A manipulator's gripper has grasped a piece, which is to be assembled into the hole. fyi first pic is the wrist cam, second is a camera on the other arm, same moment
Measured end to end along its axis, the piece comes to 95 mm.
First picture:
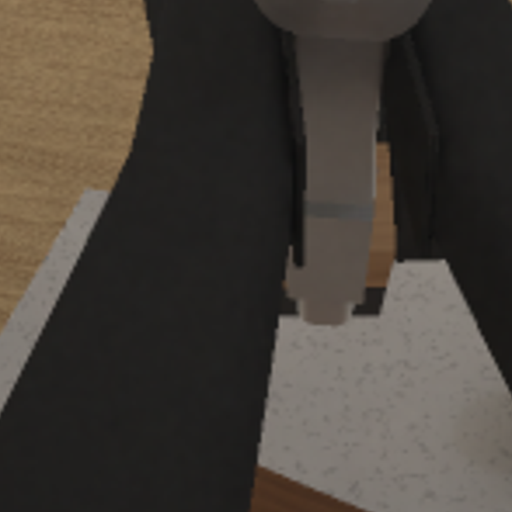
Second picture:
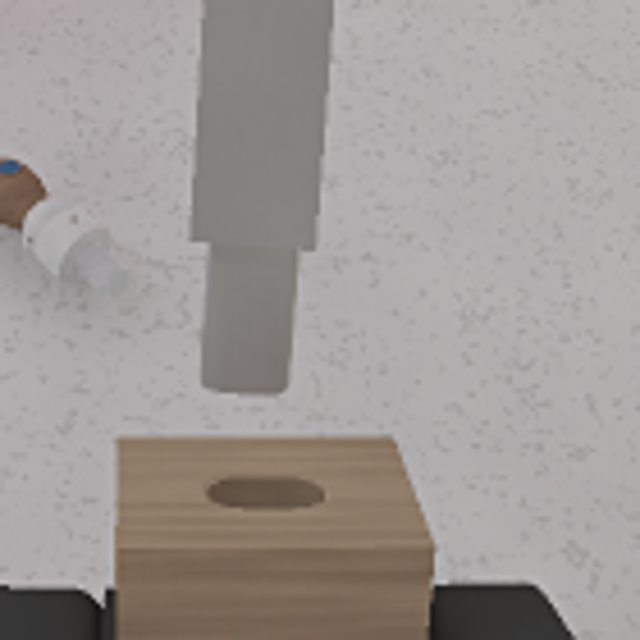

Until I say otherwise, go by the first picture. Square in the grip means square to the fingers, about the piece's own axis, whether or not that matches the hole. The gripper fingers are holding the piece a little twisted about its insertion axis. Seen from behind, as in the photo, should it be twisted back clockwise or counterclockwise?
Counterclockwise
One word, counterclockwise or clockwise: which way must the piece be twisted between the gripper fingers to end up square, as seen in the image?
counterclockwise
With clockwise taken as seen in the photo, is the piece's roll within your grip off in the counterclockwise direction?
No
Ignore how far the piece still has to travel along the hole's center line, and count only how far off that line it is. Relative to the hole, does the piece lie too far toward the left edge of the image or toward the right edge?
It lies too far toward the right edge.
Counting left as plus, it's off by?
-3 mm
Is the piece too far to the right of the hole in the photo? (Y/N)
Y
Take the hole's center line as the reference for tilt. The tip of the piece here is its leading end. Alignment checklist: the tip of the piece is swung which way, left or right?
right
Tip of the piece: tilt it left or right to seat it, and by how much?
Left by 1.8°
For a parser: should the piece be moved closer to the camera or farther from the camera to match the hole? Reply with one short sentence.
It should be moved farther from the camera.
